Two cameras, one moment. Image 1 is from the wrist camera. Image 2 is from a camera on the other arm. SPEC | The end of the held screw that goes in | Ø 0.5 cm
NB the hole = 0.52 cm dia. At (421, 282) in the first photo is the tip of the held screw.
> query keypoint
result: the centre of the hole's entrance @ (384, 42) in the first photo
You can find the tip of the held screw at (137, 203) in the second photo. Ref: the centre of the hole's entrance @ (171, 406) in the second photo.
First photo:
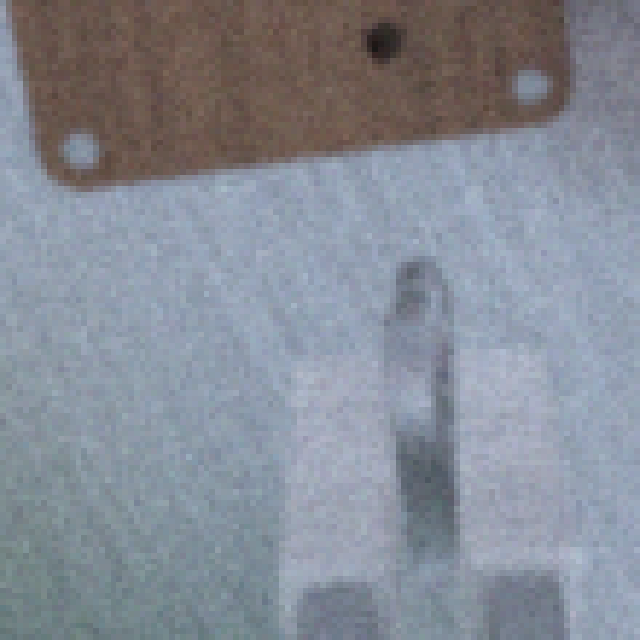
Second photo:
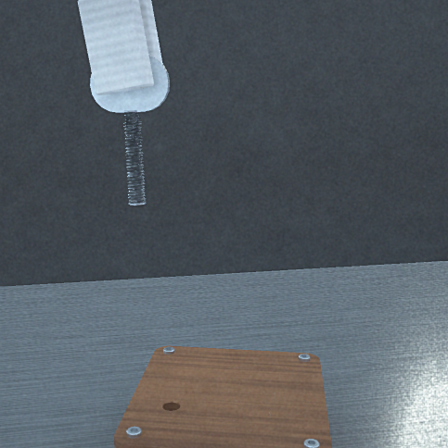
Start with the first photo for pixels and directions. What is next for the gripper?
Swing the held screw's back end 2 degrees toward the top of the picture, pivoting on its tip. Move the held screw 3.4 mm to the left and 8.0 mm toward the top of the picture. Then push it straight in.
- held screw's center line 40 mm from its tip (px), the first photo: (425, 499)
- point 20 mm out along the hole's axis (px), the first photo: (384, 82)
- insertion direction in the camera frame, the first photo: [-0.04, -0.28, 0.96]
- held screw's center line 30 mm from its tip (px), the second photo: (130, 94)
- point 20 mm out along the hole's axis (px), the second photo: (170, 344)
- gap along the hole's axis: 62.8 mm
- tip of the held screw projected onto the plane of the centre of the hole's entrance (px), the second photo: (142, 408)
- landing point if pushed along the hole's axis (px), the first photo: (413, 107)
